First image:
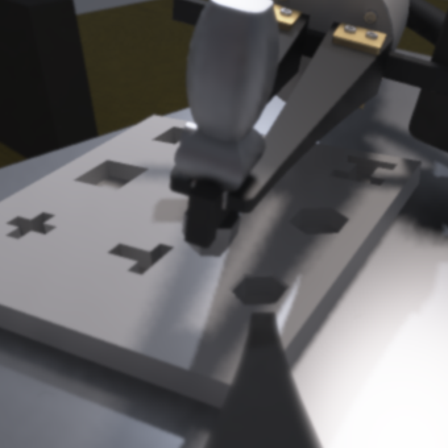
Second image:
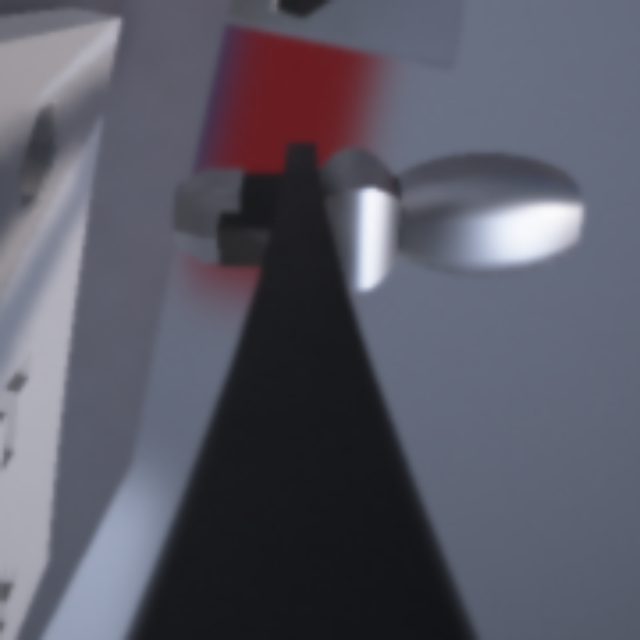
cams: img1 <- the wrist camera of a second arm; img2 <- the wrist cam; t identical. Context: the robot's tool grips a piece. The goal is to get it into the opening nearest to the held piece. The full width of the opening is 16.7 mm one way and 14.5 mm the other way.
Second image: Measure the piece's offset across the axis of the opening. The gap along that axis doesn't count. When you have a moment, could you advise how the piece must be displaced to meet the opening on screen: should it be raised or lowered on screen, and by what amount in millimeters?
Raised, 3.7 mm
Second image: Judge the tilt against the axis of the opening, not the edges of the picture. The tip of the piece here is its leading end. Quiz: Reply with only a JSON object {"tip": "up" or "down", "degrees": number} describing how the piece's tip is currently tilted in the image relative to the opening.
{"tip": "down", "degrees": 11}
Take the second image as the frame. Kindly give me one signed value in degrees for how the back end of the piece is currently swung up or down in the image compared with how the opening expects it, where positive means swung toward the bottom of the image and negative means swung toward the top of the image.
-11°
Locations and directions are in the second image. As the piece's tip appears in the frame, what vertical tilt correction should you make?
Tip tilted up
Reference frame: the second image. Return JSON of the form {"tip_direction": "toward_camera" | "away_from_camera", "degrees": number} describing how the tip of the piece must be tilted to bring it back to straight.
{"tip_direction": "toward_camera", "degrees": 4}
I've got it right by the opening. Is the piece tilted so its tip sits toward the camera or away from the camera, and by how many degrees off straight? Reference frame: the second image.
Tip away from the camera, 4°
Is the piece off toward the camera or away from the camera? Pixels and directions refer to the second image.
away from the camera
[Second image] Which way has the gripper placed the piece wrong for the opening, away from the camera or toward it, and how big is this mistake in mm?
Away from the camera, 14.9 mm.
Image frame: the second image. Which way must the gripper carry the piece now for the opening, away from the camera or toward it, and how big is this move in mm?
Toward the camera, 14.9 mm.
